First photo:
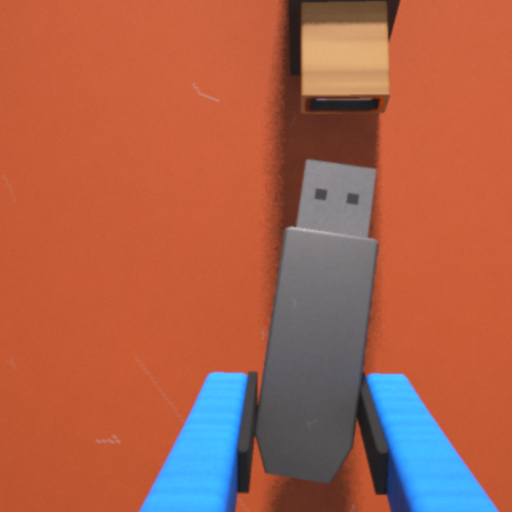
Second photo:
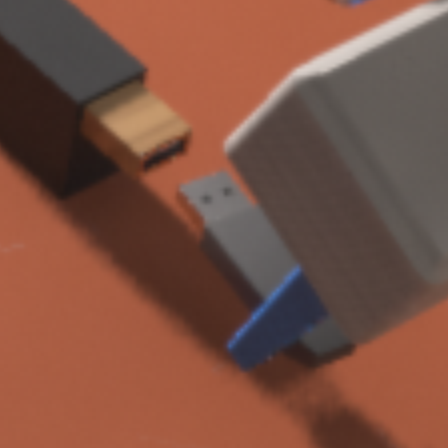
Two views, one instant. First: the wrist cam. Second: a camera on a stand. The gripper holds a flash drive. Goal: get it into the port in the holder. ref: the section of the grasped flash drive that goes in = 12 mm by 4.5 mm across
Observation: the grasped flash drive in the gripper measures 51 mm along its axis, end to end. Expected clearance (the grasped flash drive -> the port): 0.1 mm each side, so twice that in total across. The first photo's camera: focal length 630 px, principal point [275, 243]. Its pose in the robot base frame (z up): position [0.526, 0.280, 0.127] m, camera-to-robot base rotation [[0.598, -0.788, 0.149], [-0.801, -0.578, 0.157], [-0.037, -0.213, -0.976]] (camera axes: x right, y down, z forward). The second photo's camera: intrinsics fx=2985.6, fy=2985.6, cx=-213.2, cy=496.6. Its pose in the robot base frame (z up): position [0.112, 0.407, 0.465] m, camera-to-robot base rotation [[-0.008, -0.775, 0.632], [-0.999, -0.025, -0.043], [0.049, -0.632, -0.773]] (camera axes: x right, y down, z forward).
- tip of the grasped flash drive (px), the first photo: [340, 167]
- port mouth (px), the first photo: [344, 104]
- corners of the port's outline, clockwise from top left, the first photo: [309, 98], [380, 98], [377, 109], [309, 110]
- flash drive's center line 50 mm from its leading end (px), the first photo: [298, 470]
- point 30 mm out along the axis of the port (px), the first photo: [347, 272]
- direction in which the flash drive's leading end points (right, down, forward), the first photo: [0.15, -0.98, 0.15]
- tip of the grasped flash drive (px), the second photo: [199, 184]
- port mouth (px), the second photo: [163, 154]
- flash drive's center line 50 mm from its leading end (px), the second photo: [333, 352]
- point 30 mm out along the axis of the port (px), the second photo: [258, 238]
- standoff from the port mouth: 12.2 mm
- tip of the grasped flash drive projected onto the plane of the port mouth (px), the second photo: [161, 150]
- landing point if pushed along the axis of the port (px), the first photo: [339, 100]
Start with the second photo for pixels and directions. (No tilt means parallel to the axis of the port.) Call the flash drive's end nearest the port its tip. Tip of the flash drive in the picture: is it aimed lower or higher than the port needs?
higher
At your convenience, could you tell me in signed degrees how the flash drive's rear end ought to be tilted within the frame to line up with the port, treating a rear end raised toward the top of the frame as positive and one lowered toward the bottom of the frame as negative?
+9°
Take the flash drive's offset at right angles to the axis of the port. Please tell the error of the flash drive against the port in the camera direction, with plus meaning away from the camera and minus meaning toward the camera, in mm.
-1.9 mm
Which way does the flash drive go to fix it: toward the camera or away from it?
Away from the camera, 1.9 mm.
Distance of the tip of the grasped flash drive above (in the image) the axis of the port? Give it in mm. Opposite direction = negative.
0.3
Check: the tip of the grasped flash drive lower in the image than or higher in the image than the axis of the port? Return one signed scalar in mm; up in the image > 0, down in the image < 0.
0.3
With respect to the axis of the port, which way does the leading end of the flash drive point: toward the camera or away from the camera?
away
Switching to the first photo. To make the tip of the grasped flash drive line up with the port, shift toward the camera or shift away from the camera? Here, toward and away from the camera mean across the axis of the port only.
away
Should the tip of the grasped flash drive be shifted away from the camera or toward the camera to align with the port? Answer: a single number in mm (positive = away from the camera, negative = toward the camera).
1.7
